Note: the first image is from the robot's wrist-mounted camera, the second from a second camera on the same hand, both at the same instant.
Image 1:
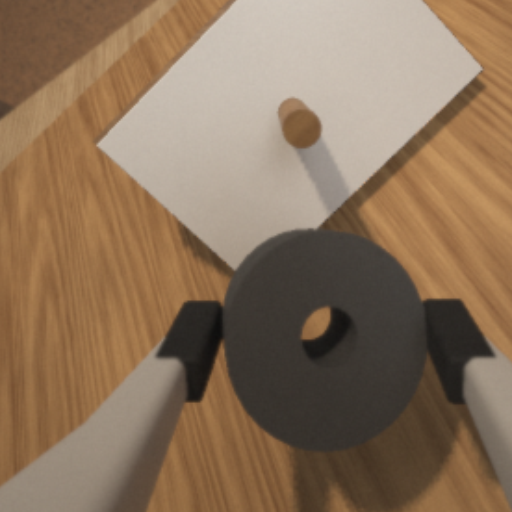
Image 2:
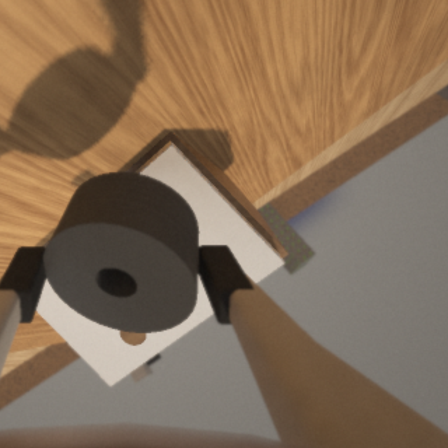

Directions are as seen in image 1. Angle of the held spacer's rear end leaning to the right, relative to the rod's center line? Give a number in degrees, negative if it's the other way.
10.9
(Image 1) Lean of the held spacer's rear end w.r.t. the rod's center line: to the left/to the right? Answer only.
Right
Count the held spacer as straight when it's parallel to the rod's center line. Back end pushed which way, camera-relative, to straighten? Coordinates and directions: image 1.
Away from the camera.
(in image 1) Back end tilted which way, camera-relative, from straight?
Toward the camera.
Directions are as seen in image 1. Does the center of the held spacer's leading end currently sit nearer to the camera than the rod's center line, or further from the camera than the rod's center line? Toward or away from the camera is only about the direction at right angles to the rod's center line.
Further
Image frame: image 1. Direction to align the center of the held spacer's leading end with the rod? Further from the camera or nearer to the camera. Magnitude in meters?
Nearer, 0.0361 m
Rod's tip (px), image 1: (302, 129)
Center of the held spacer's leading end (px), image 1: (307, 315)
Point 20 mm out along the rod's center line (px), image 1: (312, 146)
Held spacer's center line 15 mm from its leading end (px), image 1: (325, 332)
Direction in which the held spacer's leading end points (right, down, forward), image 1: [-0.16, 0.16, 0.97]
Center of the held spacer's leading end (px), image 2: (130, 224)
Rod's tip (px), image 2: (133, 333)
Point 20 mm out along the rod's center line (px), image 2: (128, 395)
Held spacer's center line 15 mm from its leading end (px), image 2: (118, 272)
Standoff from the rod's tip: 0.0059 m
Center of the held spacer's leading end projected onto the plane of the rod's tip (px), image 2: (132, 215)
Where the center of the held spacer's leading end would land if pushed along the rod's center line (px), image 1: (305, 300)
